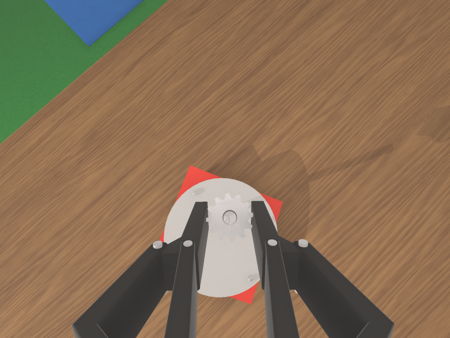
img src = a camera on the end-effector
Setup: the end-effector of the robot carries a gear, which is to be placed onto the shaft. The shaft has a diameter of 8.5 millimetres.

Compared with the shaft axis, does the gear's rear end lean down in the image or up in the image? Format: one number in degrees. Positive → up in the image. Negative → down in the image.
3.5
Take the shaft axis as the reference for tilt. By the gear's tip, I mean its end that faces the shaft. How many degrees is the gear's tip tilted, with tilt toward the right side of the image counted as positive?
10.1°
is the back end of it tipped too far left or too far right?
left
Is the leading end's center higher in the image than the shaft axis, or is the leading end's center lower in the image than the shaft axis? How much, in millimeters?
higher, 2.7 mm
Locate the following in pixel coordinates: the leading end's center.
[229, 217]
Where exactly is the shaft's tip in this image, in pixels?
[225, 220]
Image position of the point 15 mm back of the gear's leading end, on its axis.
[229, 217]
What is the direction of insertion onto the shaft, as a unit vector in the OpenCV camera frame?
[-0.16, 0.17, 0.97]
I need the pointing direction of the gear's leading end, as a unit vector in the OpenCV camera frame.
[0.02, 0.23, 0.97]
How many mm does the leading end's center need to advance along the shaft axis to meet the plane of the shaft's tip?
Can't tell exactly from nearly end-on: about 6 to 27 mm. A look from the side would settle it.
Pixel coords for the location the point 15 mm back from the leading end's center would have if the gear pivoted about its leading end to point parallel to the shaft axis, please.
[233, 218]
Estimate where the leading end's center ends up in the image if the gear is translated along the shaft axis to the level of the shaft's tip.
[225, 216]
